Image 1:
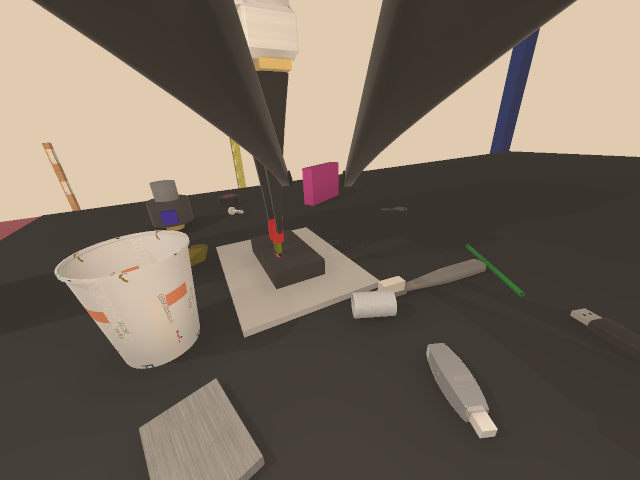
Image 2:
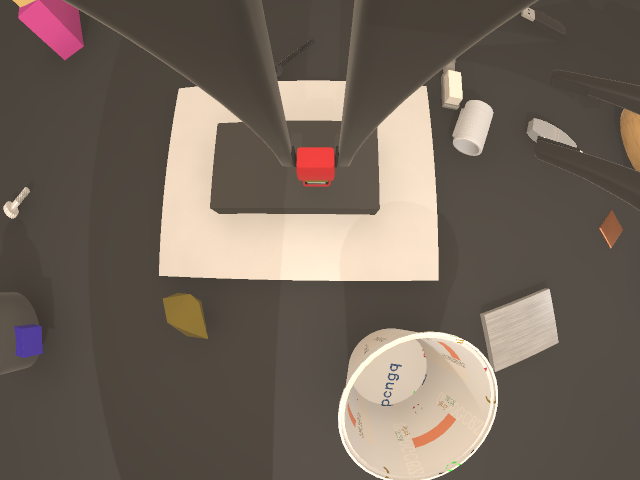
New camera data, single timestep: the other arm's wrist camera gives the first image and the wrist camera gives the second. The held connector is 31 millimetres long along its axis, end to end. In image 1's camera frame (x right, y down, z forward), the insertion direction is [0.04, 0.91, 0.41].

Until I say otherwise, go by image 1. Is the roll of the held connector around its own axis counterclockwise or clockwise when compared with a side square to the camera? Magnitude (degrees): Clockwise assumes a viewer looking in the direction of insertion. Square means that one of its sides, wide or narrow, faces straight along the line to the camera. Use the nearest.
Can't tell exactly from this view: probably between 14° clockwise and 25° counterclockwise. A closer look or another angle would help.
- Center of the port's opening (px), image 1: [278, 254]
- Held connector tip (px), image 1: [278, 250]
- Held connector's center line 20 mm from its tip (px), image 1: [275, 232]
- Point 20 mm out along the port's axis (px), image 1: [276, 236]
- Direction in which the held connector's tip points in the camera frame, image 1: [0.04, 0.91, 0.41]
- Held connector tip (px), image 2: [316, 177]
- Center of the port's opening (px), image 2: [316, 179]
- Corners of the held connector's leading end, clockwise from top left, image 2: [305, 173], [328, 173], [328, 182], [304, 181]
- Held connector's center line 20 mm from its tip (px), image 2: [315, 165]
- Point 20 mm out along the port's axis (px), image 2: [316, 168]
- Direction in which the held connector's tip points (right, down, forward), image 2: [0.01, 0.11, 0.99]
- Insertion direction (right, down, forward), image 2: [0.01, 0.11, 0.99]
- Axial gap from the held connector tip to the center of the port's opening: 4 mm
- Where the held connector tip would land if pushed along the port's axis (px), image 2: [316, 179]
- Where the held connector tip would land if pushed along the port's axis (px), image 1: [278, 254]
